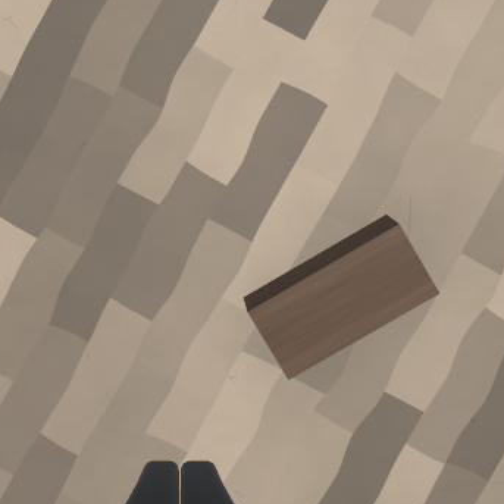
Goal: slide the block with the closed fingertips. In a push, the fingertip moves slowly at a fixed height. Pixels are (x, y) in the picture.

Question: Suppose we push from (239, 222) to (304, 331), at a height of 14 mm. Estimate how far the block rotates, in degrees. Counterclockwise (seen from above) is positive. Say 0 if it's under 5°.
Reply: 36

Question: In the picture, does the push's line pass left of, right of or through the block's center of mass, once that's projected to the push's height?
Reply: Left of it

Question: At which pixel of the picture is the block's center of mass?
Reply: (338, 295)

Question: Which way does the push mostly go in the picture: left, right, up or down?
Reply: down
